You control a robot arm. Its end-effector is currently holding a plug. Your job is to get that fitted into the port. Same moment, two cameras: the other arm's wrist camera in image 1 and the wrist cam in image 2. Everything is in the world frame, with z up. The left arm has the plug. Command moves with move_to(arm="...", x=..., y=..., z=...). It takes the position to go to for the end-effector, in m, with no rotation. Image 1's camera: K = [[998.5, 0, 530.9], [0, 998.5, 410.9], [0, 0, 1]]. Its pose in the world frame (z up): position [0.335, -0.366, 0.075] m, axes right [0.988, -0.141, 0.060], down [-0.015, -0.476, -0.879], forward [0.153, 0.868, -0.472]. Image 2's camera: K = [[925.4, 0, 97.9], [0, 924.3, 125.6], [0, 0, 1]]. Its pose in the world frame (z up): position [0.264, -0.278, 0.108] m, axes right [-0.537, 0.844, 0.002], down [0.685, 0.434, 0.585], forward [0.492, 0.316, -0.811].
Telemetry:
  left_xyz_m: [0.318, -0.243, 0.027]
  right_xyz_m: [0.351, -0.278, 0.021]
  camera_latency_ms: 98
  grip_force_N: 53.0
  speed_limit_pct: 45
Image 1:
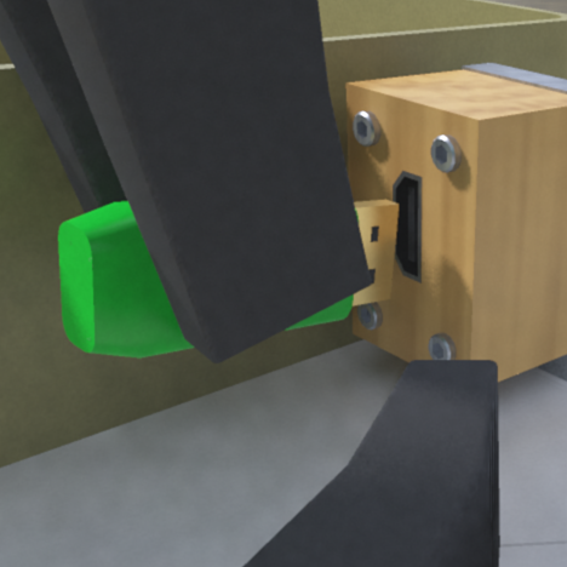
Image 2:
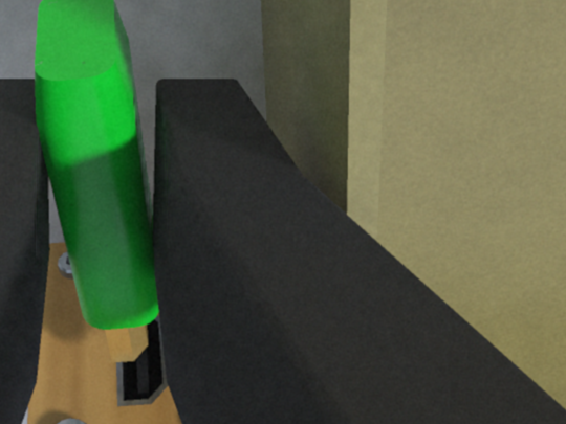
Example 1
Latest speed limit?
45%
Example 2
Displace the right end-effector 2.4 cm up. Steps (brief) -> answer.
Now at [0.351, -0.278, 0.021]
Move by [0.000, 0.000, 0.024]
x: 0.351 + 0.000 = 0.351
y: -0.278 + 0.000 = -0.278
z: 0.021 + 0.024 = 0.045
So: move_to(arm="right", x=0.351, y=-0.278, z=0.045)
